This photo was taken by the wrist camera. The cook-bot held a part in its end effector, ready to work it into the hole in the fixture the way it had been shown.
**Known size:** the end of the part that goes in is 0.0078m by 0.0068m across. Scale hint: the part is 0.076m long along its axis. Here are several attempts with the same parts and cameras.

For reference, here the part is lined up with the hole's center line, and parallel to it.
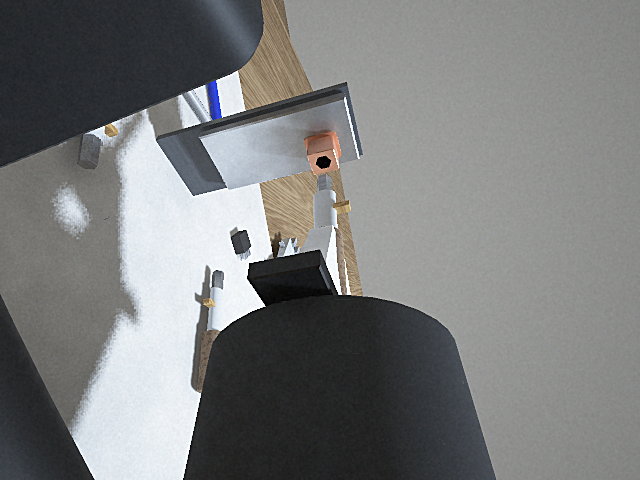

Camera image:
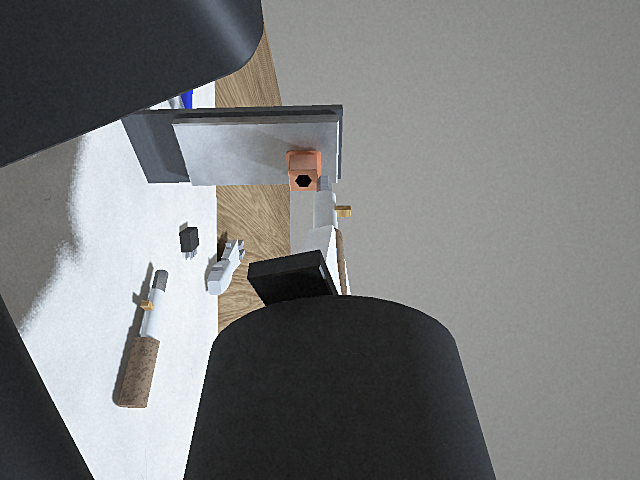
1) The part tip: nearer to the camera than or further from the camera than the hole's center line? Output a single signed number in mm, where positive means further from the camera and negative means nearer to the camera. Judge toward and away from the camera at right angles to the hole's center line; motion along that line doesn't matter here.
-1.0

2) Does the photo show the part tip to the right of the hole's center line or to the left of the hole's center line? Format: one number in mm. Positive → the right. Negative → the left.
10.9

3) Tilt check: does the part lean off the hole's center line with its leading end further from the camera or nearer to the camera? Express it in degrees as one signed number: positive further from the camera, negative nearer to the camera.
1

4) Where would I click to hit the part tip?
(324, 180)
